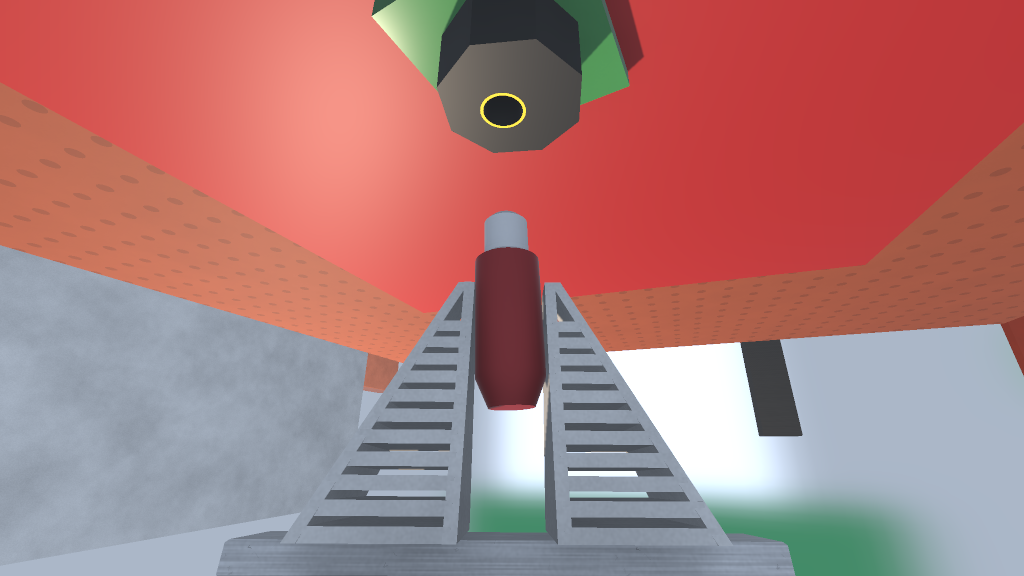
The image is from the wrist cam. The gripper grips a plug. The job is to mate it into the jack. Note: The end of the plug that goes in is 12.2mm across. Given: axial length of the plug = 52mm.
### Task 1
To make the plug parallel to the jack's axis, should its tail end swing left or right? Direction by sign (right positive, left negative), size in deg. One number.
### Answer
-2
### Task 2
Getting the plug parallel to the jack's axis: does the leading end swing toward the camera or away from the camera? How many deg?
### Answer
Toward, 2°
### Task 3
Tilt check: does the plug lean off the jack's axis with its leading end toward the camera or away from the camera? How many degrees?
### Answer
Away, 2°
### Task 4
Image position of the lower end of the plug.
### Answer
(505, 219)
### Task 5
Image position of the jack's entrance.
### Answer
(503, 111)
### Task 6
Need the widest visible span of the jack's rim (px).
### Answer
40 px
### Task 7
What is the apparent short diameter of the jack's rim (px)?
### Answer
30 px
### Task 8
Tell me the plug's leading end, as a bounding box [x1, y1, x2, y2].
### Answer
[490, 210, 520, 226]
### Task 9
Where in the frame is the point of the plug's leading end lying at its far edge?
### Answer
(505, 226)
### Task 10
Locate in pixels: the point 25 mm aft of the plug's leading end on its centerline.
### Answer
(508, 299)
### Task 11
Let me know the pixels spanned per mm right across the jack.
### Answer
3.1
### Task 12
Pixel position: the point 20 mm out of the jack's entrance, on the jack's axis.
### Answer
(502, 162)
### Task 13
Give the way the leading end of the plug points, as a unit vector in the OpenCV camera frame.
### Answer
[-0.04, -0.92, 0.39]
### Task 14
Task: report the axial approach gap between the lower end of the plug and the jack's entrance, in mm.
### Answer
40.0 mm
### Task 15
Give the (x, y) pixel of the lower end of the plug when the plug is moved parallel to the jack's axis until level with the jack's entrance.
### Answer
(506, 111)
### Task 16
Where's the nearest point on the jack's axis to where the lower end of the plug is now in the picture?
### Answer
(501, 219)
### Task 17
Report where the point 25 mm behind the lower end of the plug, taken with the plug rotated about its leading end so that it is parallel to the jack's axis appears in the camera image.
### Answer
(504, 301)
